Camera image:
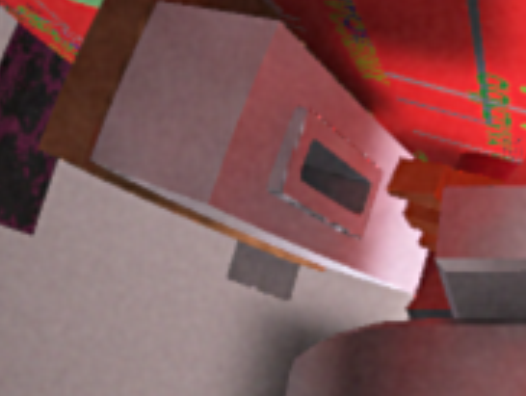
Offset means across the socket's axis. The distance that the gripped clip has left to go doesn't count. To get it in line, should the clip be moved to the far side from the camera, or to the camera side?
To the camera side, 2.8 mm.
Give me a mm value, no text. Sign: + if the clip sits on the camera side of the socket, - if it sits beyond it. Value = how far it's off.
-2.8
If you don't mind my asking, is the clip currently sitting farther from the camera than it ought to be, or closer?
farther
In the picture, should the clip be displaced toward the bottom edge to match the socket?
No
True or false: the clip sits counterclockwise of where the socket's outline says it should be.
False.
